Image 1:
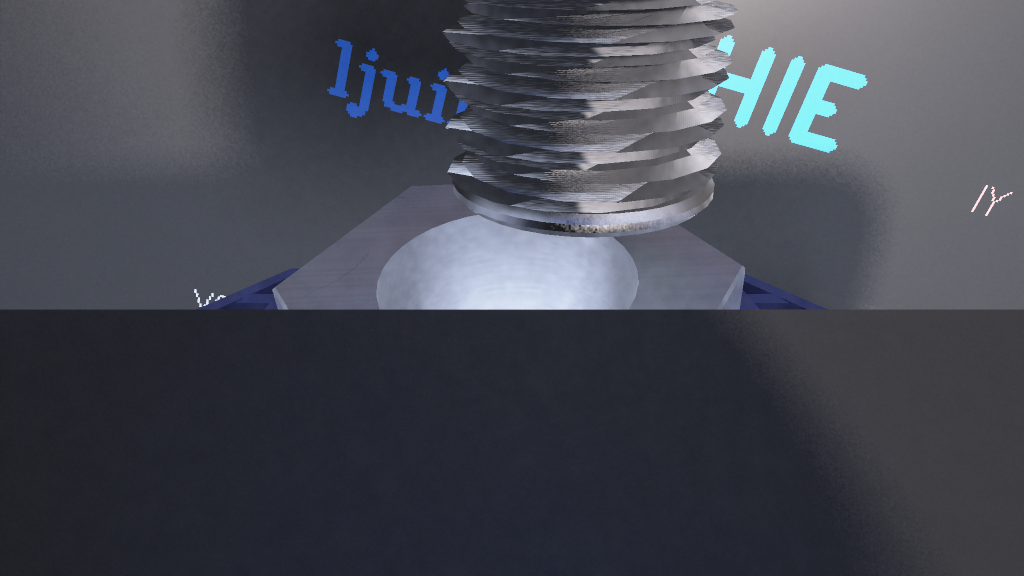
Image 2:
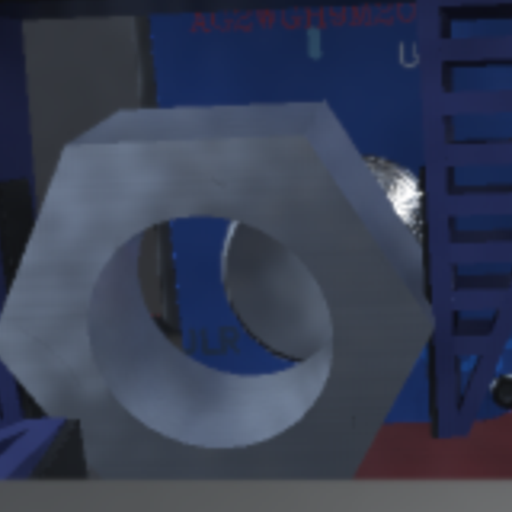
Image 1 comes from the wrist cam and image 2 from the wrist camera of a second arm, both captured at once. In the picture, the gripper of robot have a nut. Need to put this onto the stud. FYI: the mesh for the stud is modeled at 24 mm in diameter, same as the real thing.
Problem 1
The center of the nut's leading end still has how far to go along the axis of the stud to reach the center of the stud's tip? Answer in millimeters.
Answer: 8 mm
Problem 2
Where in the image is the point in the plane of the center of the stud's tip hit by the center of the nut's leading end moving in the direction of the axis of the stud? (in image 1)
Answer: (506, 193)
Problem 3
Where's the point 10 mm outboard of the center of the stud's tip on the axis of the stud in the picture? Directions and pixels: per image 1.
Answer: (577, 289)
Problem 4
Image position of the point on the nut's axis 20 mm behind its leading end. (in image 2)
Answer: (211, 335)
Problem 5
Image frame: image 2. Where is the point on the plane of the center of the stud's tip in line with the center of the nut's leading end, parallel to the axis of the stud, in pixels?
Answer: (259, 267)
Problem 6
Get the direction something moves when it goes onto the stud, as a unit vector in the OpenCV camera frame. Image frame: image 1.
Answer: [0.00, -0.89, -0.45]
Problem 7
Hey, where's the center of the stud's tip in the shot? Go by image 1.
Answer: (581, 189)
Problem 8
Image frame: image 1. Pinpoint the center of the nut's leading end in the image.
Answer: (506, 276)
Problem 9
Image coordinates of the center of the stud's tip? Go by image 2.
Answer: (313, 273)
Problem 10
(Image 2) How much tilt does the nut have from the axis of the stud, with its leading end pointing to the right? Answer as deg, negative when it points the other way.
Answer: -3
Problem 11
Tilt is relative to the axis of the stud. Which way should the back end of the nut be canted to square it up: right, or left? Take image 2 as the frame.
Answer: It should be canted left.
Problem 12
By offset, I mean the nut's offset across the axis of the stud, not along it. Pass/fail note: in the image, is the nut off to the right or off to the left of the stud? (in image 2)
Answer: Off to the left
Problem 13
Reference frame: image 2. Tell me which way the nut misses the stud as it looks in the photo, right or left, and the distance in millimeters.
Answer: Left, 7 millimeters
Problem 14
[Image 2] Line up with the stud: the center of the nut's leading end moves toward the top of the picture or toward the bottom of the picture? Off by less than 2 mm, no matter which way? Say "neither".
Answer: neither
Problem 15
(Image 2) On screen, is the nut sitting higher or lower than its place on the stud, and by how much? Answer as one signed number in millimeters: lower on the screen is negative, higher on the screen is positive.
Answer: +1 mm
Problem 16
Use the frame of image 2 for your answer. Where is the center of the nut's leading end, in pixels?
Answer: (243, 277)
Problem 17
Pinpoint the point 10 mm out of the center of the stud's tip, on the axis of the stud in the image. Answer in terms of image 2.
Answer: (298, 285)
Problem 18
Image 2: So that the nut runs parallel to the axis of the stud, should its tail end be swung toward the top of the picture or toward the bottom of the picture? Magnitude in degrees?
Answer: up, 9°
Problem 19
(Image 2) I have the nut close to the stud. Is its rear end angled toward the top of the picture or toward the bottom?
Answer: Bottom
